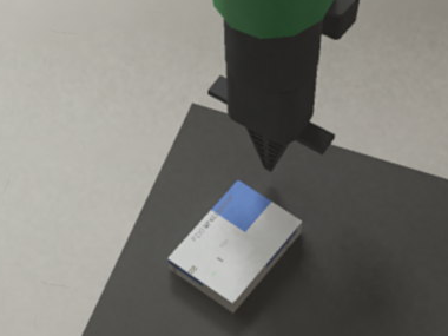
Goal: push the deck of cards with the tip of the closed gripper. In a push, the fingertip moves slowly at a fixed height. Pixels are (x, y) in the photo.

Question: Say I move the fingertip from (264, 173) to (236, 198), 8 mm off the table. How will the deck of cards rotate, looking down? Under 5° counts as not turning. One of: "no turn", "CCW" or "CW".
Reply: CCW
